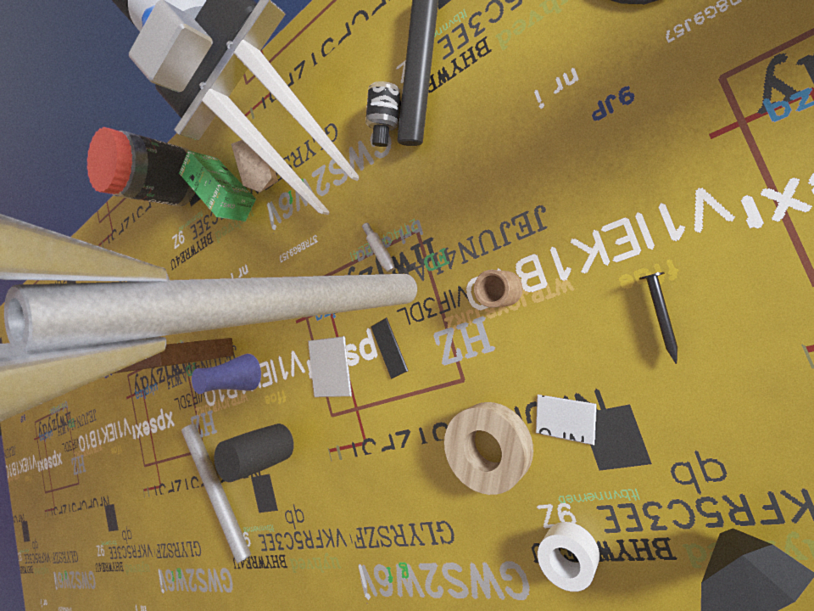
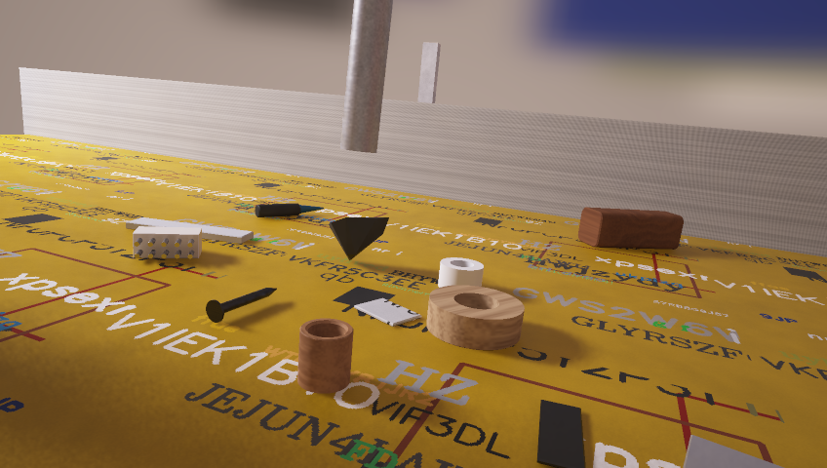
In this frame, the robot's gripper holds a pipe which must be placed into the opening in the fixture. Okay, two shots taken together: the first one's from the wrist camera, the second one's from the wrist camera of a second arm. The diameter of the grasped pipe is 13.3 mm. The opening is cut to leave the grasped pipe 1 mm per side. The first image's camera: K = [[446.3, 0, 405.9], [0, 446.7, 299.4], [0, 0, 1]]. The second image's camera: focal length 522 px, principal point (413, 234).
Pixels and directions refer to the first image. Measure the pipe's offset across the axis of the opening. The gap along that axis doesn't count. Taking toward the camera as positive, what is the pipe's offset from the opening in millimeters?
-11.2 mm
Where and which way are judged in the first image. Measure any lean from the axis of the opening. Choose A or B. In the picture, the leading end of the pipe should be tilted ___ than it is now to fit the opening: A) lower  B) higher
A
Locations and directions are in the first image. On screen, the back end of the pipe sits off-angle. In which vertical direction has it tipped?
Down
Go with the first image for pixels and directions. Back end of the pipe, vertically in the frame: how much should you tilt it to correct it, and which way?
3°, up
